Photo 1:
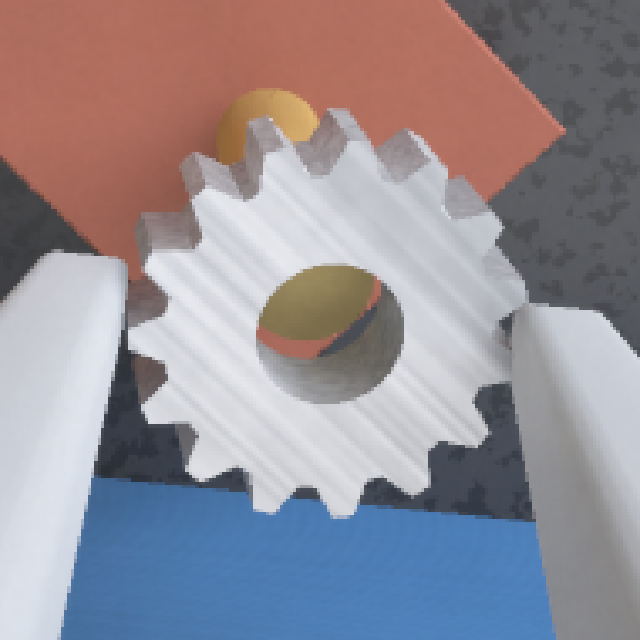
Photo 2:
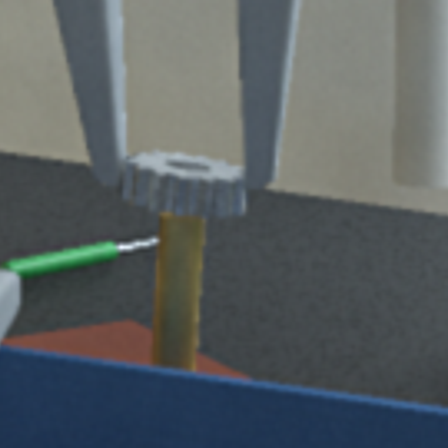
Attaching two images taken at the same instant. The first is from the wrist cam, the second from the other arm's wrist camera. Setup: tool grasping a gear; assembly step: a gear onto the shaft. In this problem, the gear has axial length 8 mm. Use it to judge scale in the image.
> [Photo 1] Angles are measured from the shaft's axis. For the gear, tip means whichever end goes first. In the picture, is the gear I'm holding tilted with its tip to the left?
Yes
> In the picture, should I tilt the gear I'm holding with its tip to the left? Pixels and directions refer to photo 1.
No
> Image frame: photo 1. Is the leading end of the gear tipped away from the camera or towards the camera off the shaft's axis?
Towards
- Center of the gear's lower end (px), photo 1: (310, 292)
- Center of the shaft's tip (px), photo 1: (306, 277)
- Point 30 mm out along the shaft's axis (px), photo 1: (355, 451)
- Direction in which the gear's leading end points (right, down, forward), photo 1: [-0.10, -0.27, 0.96]
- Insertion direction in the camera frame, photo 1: [-0.02, -0.24, 0.97]
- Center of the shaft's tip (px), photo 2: (182, 215)
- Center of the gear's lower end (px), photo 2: (183, 201)
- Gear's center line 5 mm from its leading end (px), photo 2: (186, 178)
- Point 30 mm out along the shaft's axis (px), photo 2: (191, 73)
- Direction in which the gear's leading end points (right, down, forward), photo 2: [-0.15, 0.96, 0.22]
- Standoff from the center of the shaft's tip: 3.0 mm
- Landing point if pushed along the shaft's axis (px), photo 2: (182, 215)
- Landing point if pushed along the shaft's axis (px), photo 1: (306, 278)
